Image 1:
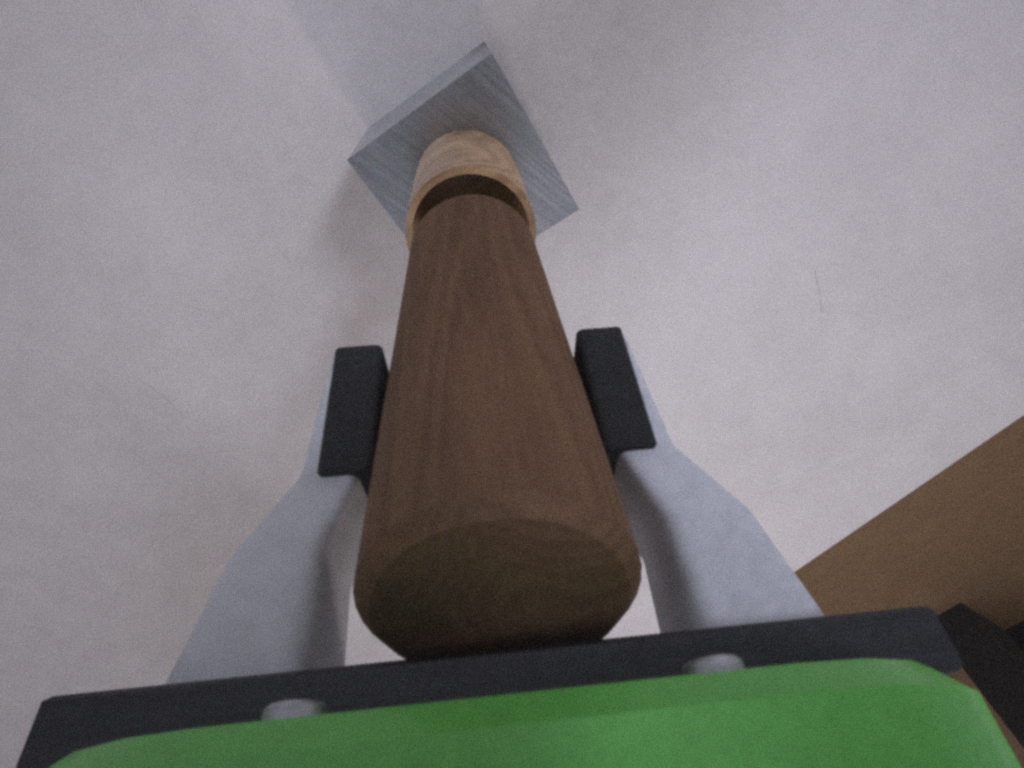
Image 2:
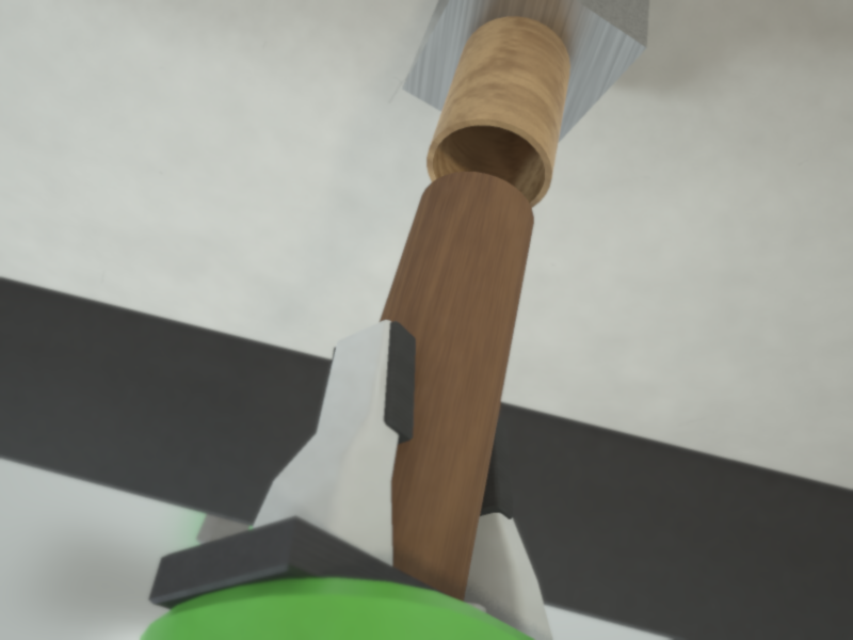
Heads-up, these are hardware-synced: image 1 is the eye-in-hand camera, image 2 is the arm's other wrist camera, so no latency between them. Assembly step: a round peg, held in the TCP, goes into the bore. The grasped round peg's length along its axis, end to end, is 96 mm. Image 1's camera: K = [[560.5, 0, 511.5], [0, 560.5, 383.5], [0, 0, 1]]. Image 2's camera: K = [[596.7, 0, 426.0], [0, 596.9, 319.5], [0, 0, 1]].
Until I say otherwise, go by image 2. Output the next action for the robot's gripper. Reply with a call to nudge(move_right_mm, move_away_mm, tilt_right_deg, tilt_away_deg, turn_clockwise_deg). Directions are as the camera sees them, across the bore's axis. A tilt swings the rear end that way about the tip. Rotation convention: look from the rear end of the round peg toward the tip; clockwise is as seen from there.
nudge(0.2, 0.0, 0, 0, 0)
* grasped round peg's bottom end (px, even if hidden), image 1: (473, 254)
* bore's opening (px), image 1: (471, 234)
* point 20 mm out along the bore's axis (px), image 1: (473, 263)
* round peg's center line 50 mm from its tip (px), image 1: (482, 365)
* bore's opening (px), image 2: (487, 172)
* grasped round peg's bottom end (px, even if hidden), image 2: (477, 211)
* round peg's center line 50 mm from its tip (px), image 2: (433, 377)
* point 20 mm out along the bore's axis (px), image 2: (474, 225)
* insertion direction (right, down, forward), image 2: [0.23, -0.81, 0.53]
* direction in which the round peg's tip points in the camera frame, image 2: [0.23, -0.81, 0.53]
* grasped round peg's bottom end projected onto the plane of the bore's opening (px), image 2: (487, 172)
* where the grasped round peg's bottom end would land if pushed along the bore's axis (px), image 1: (471, 233)

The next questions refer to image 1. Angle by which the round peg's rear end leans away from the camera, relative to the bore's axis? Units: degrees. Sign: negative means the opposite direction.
0.0

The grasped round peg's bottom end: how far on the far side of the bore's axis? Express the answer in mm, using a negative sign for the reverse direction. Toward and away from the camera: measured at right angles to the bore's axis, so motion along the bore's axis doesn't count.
-0.2

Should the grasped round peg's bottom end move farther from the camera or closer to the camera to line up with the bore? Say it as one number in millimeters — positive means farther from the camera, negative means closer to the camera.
0.2
